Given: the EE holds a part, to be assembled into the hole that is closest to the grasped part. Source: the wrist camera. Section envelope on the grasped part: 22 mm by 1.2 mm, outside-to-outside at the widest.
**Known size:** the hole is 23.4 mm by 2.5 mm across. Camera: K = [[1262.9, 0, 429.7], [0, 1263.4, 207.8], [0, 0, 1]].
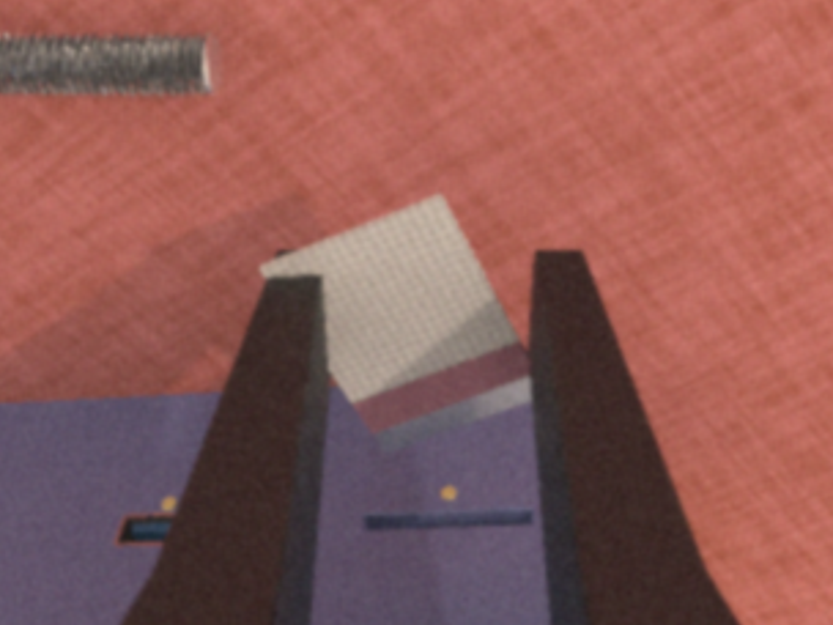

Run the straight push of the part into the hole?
Not yet. Swing the part's rear end 14.9 degrees to the right, pivoting on its tip. Turn it 9.4 degrees clockwise, as seen from its rear end. Shift the part 4.8 mm to the left and 2.7 mm away from the viewer. Then slide it straight in.
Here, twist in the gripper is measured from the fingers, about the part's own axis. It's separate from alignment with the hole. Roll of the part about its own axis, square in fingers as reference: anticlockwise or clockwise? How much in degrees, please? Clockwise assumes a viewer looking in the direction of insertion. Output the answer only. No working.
5.9 degrees anticlockwise
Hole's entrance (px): (447, 518)
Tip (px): (465, 420)
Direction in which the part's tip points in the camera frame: [0.39, 0.71, 0.59]
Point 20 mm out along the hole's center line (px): (425, 416)
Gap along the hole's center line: 20.6 mm
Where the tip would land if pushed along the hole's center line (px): (484, 527)
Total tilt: 15.0 degrees
